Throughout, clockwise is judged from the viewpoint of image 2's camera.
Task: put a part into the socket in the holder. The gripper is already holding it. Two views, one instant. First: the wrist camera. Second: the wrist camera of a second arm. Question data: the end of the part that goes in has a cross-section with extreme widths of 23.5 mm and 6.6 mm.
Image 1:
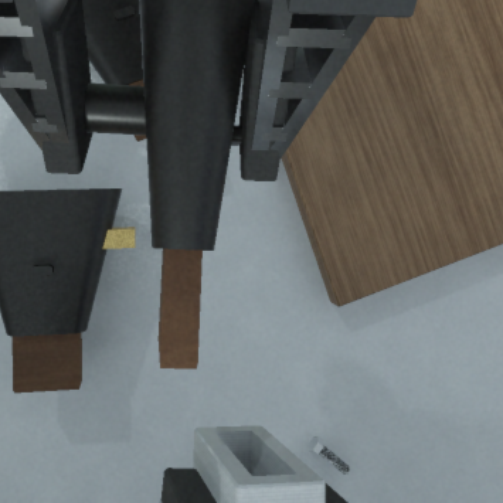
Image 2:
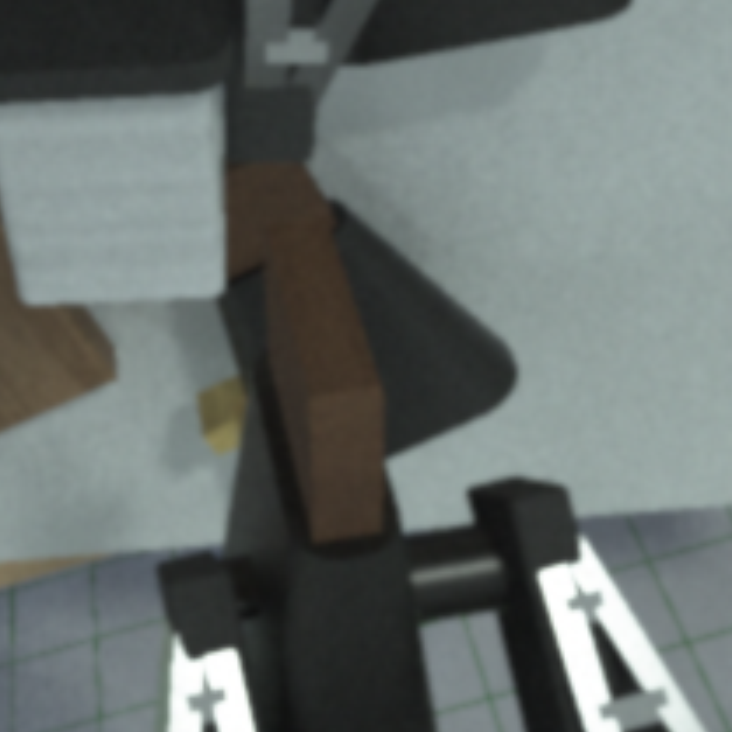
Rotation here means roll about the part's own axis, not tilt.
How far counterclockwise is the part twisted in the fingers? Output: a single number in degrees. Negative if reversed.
-4.7
